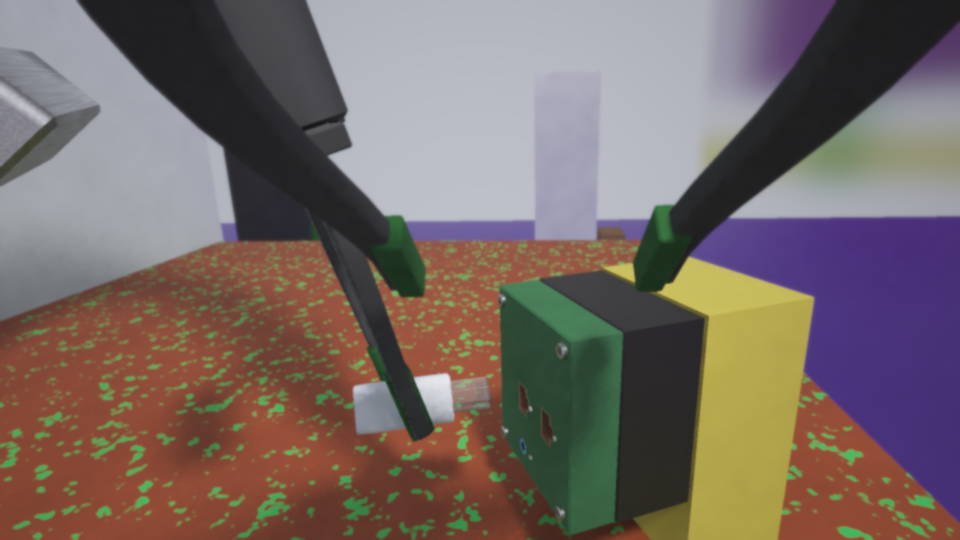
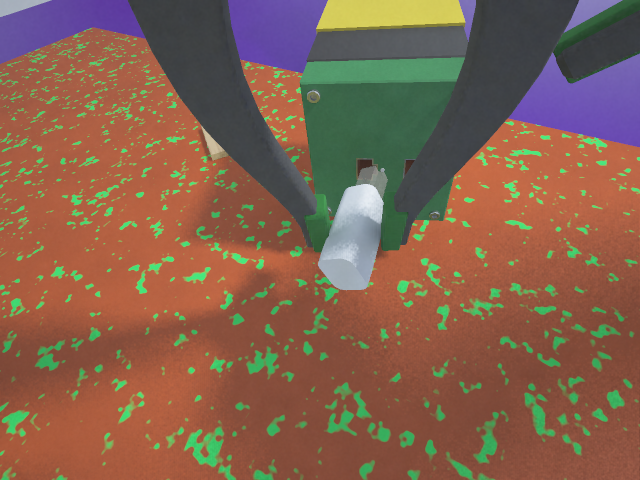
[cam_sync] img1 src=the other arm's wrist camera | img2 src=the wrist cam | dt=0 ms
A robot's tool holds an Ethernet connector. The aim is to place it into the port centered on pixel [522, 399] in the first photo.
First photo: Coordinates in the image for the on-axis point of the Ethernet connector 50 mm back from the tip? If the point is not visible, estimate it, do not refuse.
[361, 409]
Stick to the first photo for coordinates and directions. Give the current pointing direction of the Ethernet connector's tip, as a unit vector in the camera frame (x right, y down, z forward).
[0.98, -0.10, 0.15]
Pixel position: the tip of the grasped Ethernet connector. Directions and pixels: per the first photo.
[487, 391]
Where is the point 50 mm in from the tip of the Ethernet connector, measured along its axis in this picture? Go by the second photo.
[343, 271]
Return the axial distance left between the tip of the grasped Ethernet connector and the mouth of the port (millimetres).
17.2 mm
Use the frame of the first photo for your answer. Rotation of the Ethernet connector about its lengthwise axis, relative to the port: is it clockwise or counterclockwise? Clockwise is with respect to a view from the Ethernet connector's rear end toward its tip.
counterclockwise
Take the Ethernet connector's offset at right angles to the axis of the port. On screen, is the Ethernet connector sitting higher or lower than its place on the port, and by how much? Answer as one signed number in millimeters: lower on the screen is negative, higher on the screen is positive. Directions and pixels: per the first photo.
+5.5 mm
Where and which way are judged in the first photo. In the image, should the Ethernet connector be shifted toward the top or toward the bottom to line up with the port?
Toward the bottom
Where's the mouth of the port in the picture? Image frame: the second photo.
[364, 169]
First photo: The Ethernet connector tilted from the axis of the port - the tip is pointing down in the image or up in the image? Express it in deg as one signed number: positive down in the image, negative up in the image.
4
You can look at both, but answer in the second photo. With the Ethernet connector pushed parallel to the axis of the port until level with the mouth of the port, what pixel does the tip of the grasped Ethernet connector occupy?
[375, 153]
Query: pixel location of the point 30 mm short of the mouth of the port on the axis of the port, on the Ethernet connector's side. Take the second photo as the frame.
[359, 213]
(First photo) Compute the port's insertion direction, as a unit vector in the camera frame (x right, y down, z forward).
[0.95, -0.12, 0.30]
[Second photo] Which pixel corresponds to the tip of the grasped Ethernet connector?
[373, 177]
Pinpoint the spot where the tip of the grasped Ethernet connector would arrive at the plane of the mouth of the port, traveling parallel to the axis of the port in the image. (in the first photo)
[527, 384]
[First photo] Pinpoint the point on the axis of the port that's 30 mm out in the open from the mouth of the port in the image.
[454, 413]
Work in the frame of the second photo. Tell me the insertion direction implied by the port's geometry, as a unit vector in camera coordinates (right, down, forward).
[0.14, -0.75, 0.65]
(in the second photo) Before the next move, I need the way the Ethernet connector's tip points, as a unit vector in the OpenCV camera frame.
[0.29, -0.75, 0.60]
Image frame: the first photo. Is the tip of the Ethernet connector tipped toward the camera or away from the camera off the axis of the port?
toward
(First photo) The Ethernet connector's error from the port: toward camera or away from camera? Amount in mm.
Toward camera, 9.3 mm.
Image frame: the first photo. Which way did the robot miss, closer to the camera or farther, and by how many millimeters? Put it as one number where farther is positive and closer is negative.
-9.3 mm
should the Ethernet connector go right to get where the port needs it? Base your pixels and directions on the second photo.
no
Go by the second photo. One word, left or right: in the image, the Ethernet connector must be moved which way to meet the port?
left
